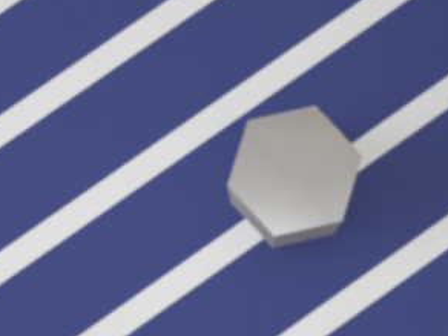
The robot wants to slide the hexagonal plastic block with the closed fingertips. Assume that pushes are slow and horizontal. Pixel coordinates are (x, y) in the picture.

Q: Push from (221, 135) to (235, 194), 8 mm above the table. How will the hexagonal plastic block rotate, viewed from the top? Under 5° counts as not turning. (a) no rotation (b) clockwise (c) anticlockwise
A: c
